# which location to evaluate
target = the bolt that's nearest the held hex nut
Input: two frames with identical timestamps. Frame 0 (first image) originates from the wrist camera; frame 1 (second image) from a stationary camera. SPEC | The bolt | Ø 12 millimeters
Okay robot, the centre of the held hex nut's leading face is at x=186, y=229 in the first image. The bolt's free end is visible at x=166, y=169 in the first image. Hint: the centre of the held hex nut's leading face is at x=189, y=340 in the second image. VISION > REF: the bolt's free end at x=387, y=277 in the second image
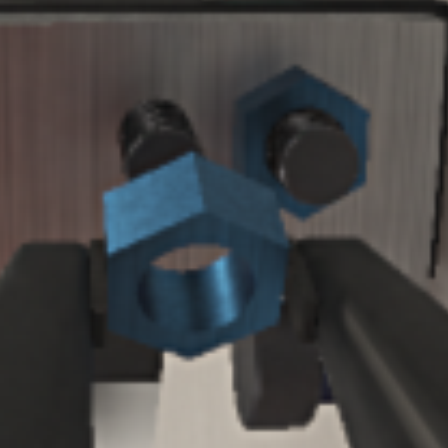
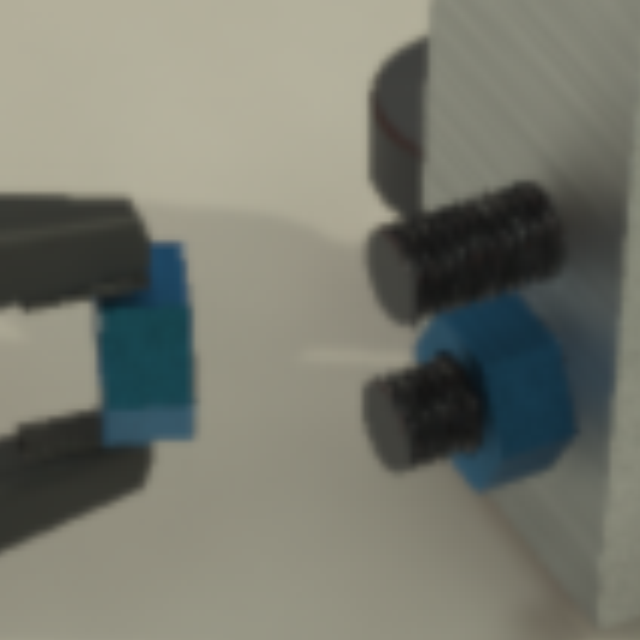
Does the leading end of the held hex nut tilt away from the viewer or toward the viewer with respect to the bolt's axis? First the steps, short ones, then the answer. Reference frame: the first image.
If it were straight, the held hex nut would be seen about 20° from end-on
It's seen about 41° from end-on
Its rear end leans 41 - 20 = 21° away from the viewer, so its leading end points toward the viewer
Answer: toward

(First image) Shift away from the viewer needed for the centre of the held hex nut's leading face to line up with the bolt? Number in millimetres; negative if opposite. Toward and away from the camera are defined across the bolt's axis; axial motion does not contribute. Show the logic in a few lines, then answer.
The first image: leading end at x=186, y=229, bolt at x=166, y=169
The second image: leading end at x=189, y=340, bolt at x=387, y=277
Let g be the gap along the axis, d the offset away from the first image's camera, and s the offset to the right in the first image
s ≈ 0.3 mm
In the first image it looks 7.2 mm out along the axis: 0.28 g + 0.96 d = 7.2
In the second image it looks 22.9 mm out along the axis: 0.93 g + 0.34 d + 0.16 s = 22.9
Solving: g = 24.4 mm, d = 0.4 mm
Answer: -0.4
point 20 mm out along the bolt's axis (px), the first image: x=179, y=215
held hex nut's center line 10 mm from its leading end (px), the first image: x=196, y=289
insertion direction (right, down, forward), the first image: [0.00, -0.16, 0.99]
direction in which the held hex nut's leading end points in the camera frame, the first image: [-0.02, -0.51, 0.86]
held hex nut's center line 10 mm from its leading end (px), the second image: x=99, y=346
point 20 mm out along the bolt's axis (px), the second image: x=227, y=327
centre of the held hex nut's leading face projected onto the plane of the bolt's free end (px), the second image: x=386, y=278
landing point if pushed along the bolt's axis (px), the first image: x=168, y=171

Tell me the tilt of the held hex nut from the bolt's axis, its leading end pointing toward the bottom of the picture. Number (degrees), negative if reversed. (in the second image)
13

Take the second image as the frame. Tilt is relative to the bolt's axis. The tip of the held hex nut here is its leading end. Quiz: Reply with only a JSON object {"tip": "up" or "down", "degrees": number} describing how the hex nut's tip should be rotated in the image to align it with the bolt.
{"tip": "up", "degrees": 13}
